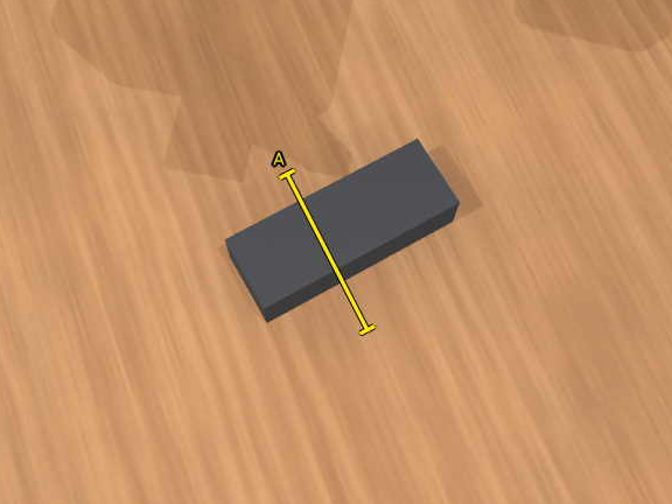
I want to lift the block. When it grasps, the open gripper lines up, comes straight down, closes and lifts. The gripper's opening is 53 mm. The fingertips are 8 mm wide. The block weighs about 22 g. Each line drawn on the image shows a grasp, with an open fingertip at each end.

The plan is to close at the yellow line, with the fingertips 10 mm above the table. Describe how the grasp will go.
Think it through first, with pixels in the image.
Open fingertips: [287, 174] and [367, 329]
Way in: clear.
The fingers overlap it by 6 mm from their tips.
Width at the pads: 23 mm
Once gripped, the pads press on it head-on.
Weight: about 22 g
Center of mass: [342, 230], 7 mm horizontally from the middle of where it's gripped
The pads can hold that.
Answer: It's held firmly, and lifts cleanly.
